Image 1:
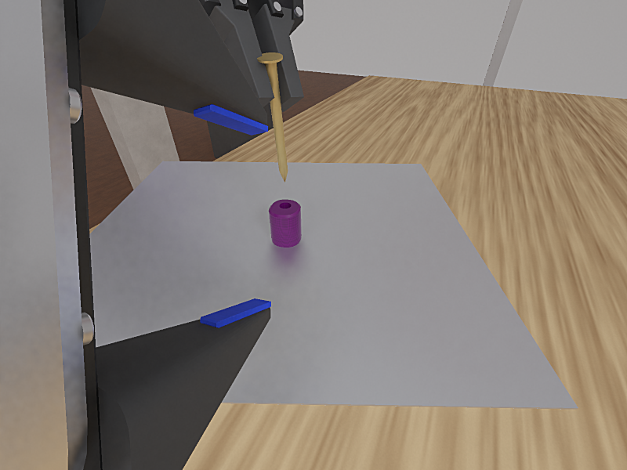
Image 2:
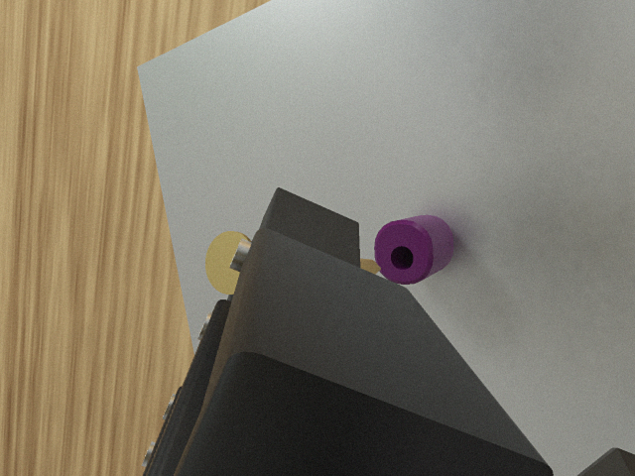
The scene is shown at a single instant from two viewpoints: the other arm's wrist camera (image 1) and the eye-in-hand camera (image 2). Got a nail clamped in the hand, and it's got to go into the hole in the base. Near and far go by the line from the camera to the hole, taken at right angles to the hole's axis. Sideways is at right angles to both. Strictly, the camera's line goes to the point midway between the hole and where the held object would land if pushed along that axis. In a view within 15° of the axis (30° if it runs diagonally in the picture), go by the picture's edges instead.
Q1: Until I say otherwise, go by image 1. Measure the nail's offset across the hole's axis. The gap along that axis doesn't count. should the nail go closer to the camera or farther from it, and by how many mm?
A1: closer to the camera, 1 mm
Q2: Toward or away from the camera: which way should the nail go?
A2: Toward the camera
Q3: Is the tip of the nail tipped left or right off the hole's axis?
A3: right
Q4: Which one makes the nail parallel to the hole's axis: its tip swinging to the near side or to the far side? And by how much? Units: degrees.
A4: near side, 10°
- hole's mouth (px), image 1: (285, 205)
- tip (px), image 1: (284, 181)
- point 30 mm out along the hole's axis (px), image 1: (282, 168)
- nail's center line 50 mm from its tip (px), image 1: (276, 112)
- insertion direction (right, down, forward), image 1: [-0.01, 0.79, 0.62]
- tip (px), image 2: (379, 268)
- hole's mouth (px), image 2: (401, 258)
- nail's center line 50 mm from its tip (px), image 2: (302, 265)
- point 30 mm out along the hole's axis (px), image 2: (368, 271)
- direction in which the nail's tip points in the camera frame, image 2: [0.50, 0.06, 0.86]
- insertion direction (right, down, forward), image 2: [0.50, -0.11, 0.86]
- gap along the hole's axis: 19 mm
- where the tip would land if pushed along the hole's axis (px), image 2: (400, 260)
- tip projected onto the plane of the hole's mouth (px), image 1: (286, 205)
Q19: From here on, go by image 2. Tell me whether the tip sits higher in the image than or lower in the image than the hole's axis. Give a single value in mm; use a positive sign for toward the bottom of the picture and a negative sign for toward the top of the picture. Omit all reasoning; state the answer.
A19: 1
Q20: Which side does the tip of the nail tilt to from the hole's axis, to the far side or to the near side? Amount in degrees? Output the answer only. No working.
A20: far side, 4°
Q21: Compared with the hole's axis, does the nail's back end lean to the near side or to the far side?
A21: near side
